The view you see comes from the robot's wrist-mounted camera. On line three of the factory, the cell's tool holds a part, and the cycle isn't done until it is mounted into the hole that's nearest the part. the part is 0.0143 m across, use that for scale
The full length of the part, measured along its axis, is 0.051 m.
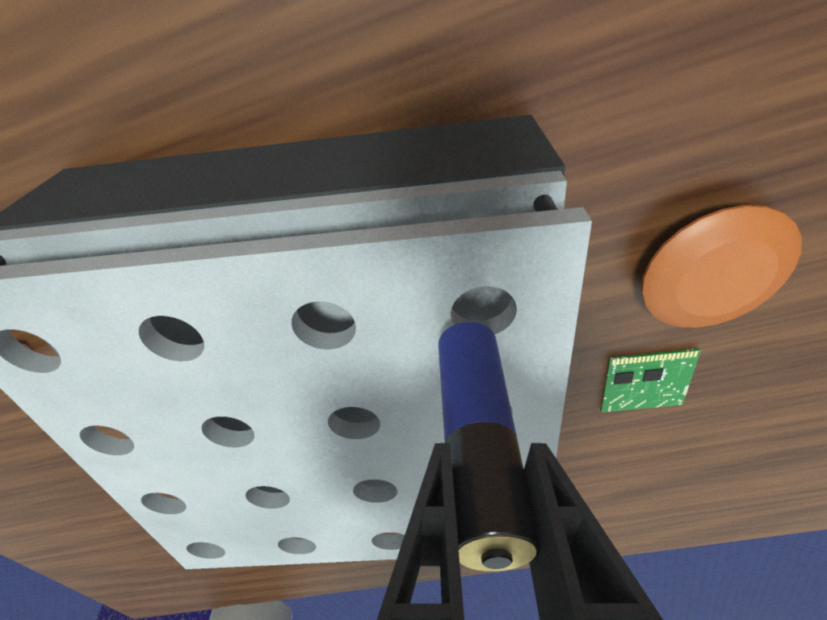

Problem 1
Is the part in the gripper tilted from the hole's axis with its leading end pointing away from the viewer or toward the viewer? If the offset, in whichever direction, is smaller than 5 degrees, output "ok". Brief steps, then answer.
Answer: If it were straight, the part would be seen about 44° from end-on
It's seen about 44° from end-on
Its tail end leans 44 - 44 = 0°
Final answer: ok

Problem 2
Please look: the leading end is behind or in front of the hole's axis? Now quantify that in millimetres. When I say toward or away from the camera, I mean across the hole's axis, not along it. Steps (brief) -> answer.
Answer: Leading end at (467, 342), hole at (483, 312)
Gap along the axis ≈ 6.2 mm
Pushed straight in, it lands at (464, 326)
Its miss has a component of 10.2 px away from the viewer
Scale that way ≈ 2.96 px/mm
Offset = 10.2 / 2.96 = 3.4 mm
Final answer: Behind, 3.4 mm
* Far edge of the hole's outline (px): (487, 336)
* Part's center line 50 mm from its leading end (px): (496, 554)
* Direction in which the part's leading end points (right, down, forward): [0.00, -0.63, 0.78]
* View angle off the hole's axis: 41 degrees
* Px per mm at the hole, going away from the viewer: 3.0
